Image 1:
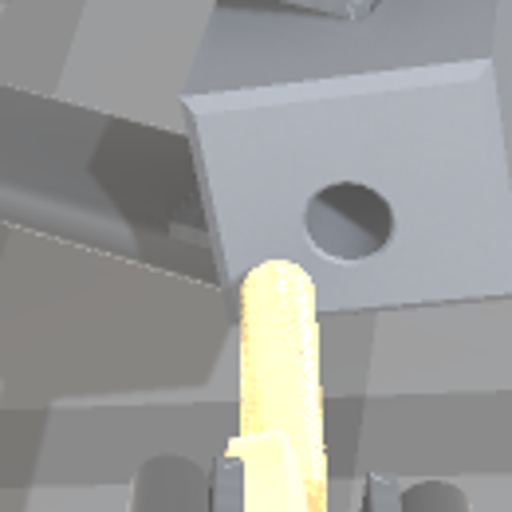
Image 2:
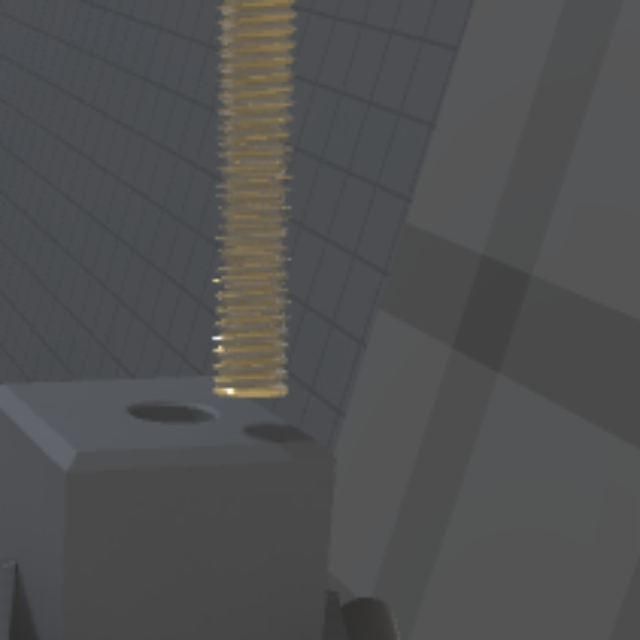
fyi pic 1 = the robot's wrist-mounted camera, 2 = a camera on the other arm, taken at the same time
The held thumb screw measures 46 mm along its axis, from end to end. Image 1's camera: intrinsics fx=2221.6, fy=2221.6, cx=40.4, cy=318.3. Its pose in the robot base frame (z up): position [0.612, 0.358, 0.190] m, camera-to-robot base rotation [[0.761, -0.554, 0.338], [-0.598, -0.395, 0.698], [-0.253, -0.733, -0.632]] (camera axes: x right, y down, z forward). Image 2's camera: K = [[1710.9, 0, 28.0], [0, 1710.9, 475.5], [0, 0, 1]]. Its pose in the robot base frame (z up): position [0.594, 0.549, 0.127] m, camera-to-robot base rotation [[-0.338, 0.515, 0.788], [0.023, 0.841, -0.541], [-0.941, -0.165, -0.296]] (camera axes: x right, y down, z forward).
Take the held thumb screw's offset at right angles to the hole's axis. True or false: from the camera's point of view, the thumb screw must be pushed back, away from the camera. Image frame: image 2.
True
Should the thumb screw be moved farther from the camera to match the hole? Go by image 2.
Yes
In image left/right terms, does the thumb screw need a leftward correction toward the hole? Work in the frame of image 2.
Yes
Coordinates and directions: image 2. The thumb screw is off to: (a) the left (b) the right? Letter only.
b
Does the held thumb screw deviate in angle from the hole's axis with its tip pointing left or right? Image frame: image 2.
Right
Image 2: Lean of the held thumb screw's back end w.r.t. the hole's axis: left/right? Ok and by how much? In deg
Left, 2°
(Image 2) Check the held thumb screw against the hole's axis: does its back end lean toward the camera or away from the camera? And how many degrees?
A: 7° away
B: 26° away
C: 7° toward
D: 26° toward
A
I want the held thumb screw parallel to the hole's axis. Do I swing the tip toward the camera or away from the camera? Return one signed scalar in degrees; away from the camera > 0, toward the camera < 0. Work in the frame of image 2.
+7
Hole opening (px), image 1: (348,224)
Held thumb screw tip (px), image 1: (277,291)
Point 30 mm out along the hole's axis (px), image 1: (307,424)
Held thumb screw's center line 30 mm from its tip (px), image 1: (283,498)
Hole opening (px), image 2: (173,411)
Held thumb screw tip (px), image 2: (250,393)
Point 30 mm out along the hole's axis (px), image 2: (191,27)
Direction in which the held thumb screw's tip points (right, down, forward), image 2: [0.00, 0.99, 0.15]
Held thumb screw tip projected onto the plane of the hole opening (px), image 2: (248,428)
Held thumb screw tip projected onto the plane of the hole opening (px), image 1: (281,275)
